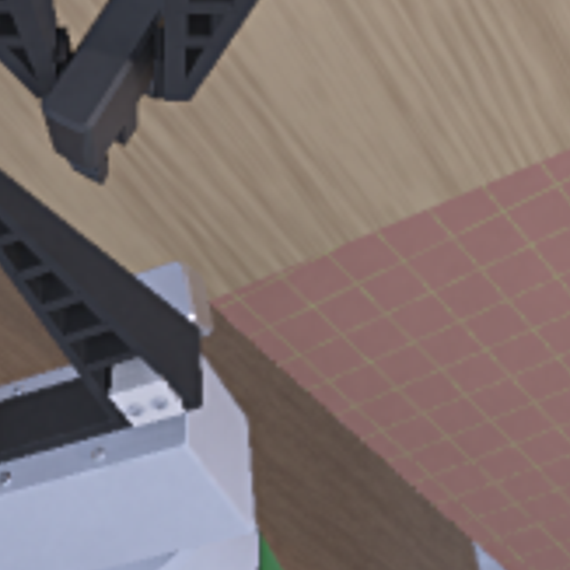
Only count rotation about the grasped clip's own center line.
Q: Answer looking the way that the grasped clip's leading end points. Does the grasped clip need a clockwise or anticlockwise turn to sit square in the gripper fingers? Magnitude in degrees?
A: 29° anticlockwise
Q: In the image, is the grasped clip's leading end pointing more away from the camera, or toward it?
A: away
